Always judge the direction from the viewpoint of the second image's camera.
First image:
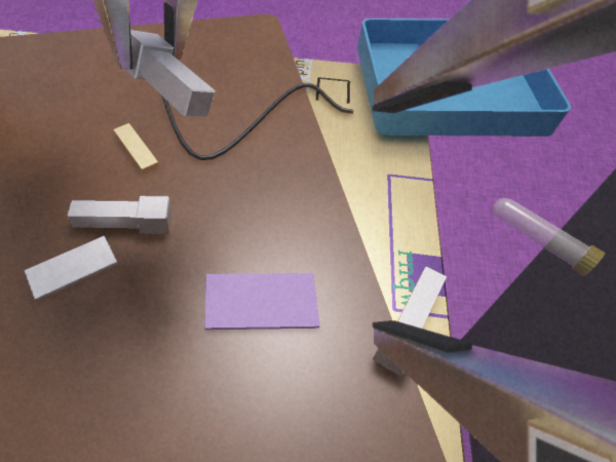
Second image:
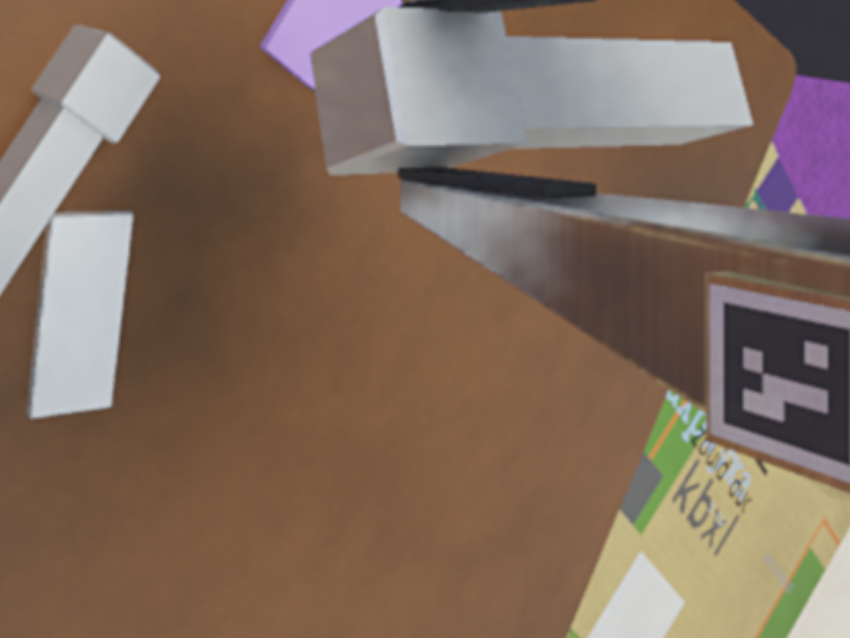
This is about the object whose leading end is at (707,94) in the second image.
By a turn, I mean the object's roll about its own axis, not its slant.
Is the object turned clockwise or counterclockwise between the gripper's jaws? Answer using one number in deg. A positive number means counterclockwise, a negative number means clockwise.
16
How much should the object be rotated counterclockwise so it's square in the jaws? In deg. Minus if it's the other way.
-16
